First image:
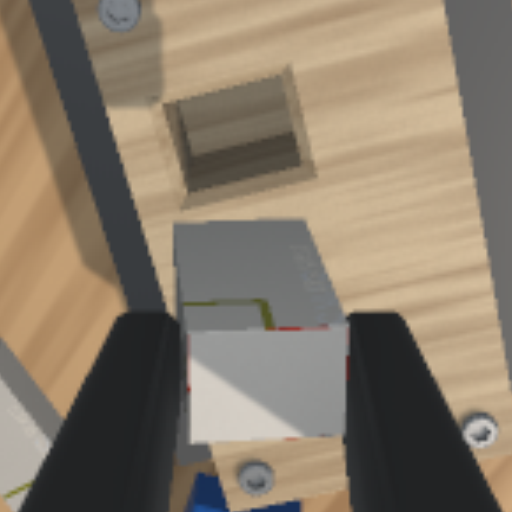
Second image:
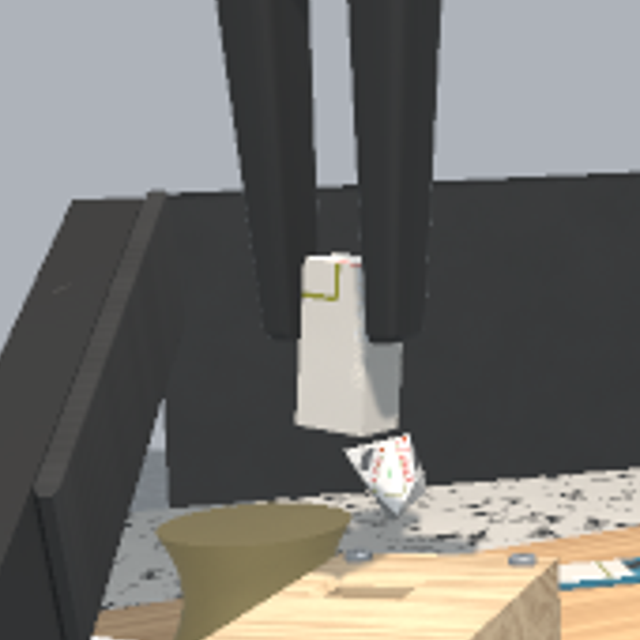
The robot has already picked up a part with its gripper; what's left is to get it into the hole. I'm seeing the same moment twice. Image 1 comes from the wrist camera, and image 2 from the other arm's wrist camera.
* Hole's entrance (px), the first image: (232, 138)
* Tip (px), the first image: (238, 267)
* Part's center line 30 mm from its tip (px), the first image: (267, 384)
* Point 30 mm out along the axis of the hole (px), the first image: (227, 218)
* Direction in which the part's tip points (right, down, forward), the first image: [-0.10, -0.45, 0.89]
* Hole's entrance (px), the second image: (366, 586)
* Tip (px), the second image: (346, 426)
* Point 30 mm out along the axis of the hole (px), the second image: (359, 425)
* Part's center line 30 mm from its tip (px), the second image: (355, 261)
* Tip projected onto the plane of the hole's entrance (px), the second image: (354, 594)
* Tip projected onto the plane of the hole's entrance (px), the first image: (242, 179)
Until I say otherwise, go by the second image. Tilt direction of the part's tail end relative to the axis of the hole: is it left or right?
Right
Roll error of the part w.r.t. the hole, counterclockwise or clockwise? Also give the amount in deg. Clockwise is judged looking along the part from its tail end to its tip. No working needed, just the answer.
Clockwise, 13.9°
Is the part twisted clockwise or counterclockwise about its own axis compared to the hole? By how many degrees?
Clockwise, 13.9°
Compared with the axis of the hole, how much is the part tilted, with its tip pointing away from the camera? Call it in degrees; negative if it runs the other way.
2.1
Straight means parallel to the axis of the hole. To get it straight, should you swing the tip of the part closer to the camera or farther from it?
closer
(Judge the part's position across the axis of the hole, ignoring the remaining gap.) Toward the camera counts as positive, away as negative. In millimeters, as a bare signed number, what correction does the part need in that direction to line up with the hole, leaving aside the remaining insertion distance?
-5.1
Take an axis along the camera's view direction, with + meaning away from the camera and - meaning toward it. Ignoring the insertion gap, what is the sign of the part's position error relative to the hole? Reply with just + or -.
-
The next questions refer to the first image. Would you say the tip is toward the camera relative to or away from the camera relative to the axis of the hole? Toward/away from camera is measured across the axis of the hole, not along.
Away
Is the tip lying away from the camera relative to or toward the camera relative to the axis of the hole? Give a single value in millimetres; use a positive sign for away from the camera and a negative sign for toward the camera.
5.4
